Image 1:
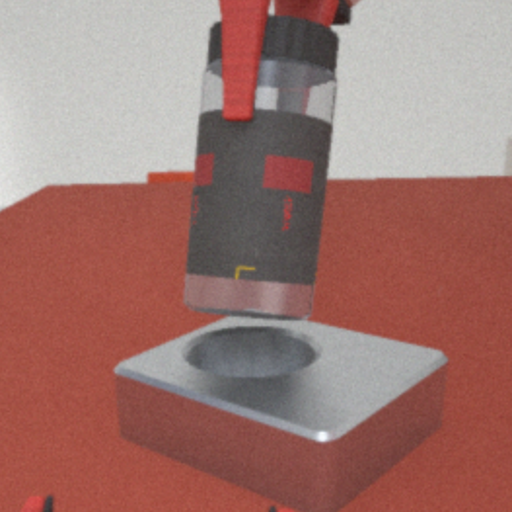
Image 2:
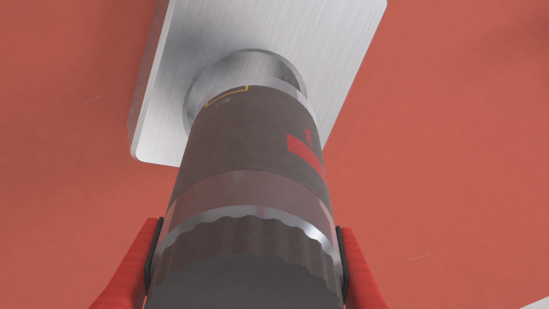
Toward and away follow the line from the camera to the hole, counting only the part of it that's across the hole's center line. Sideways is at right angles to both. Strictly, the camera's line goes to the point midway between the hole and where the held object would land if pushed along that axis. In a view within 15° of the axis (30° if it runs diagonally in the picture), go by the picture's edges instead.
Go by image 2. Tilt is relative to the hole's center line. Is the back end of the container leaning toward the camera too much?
Yes

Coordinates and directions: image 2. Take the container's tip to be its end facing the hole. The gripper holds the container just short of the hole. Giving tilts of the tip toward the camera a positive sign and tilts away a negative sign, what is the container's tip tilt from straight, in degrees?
-9°

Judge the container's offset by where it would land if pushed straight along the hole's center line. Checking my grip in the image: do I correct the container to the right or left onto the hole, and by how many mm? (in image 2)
Right, 1 mm

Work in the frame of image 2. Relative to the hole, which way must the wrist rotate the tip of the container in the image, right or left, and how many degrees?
Left, 14 degrees

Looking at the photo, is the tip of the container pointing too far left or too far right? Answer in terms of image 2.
It's pointing too far right.

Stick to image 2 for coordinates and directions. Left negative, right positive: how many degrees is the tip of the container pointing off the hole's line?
14°

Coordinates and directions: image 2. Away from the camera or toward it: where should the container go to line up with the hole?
Toward it

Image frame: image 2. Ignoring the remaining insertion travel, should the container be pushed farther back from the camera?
No.
